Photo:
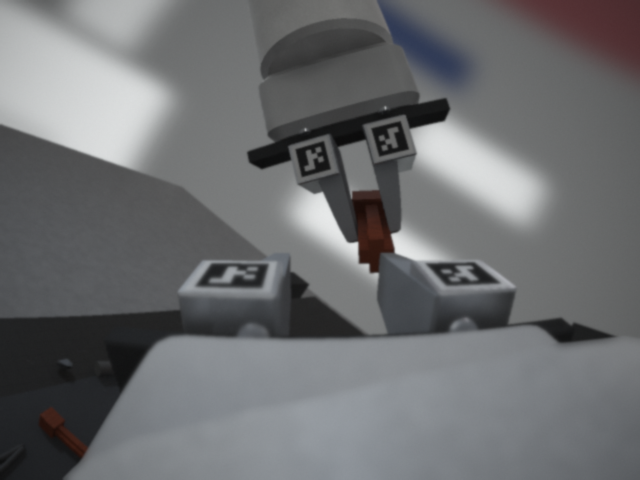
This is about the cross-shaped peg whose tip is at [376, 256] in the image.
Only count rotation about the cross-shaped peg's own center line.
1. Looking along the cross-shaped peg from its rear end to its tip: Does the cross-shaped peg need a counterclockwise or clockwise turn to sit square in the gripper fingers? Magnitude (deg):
clockwise, 12.2 degrees
